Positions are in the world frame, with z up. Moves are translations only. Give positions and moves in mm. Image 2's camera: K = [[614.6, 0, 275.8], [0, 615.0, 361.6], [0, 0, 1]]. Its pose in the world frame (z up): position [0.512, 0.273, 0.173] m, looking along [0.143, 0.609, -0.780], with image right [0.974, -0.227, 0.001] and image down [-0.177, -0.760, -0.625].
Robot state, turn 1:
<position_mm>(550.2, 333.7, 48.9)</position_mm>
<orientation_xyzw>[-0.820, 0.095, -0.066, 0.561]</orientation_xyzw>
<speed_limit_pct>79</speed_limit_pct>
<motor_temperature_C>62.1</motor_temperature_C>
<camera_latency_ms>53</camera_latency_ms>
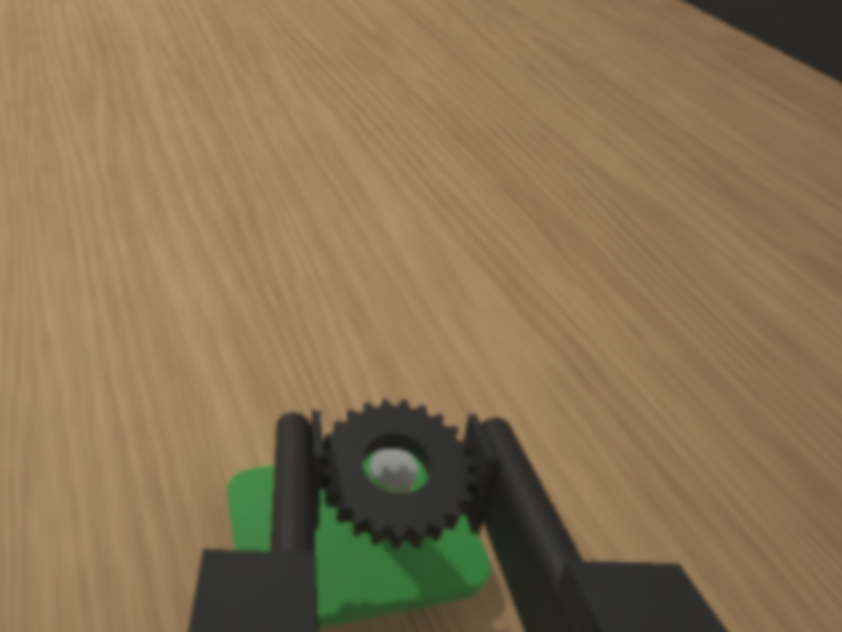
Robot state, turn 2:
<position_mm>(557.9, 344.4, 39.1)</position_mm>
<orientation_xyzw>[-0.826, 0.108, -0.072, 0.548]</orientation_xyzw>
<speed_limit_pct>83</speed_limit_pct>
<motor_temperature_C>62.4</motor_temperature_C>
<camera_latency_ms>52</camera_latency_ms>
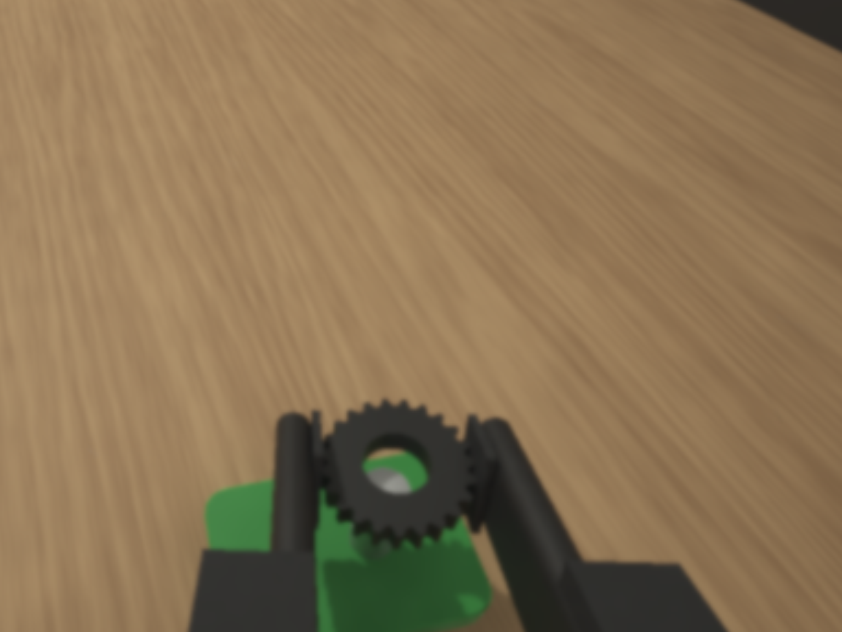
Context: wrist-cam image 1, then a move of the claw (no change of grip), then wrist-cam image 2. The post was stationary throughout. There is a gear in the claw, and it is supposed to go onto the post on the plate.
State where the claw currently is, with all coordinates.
(557.9, 344.4, 39.1)
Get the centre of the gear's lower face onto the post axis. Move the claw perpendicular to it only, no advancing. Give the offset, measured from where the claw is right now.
(-2.8, -2.2, 0.0)
